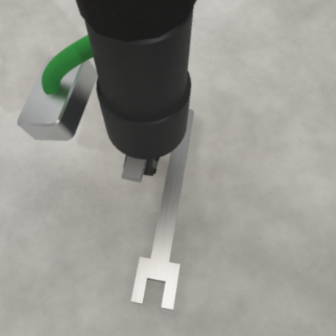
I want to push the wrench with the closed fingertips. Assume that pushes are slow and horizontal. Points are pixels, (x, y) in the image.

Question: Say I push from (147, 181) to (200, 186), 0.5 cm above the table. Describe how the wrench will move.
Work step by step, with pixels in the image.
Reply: In the image, it goes mostly right.
The center of mass is at (169, 206).
The push's line passes above the center of mass.
Pushing right, above the center of mass, turns it clockwise.
Answer: It slides, and turns clockwise by about 25° (seen from above).
